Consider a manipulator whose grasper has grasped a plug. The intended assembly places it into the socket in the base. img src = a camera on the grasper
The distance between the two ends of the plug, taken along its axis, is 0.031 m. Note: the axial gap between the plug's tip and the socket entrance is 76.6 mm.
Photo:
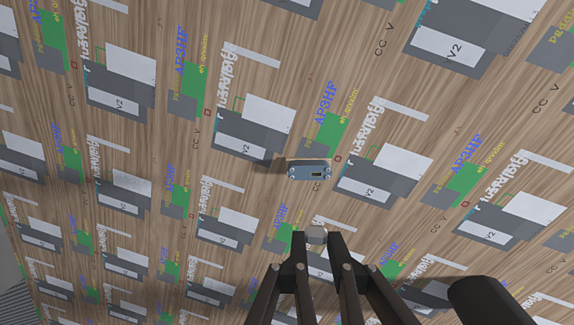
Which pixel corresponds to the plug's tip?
[316, 227]
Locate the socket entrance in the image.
[316, 174]
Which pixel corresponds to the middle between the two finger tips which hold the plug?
[315, 239]
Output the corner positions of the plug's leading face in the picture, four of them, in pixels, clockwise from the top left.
[309, 224], [323, 225], [322, 230], [309, 229]
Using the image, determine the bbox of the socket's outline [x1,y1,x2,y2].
[311, 172, 321, 176]
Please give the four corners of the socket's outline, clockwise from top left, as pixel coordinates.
[311, 172], [321, 172], [321, 176], [311, 176]
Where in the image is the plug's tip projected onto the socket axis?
[326, 214]
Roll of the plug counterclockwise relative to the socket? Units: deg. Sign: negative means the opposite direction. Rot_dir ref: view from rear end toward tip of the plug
-1
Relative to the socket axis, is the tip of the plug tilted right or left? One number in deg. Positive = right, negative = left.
+3
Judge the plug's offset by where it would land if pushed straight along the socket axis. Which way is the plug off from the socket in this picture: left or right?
left
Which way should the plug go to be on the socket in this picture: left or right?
right
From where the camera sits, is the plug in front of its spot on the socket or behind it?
behind
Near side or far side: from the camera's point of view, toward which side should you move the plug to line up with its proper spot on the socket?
Near side
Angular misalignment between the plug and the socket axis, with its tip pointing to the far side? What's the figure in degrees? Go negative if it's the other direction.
+24
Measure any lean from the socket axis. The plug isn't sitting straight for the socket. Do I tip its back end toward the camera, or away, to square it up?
Away
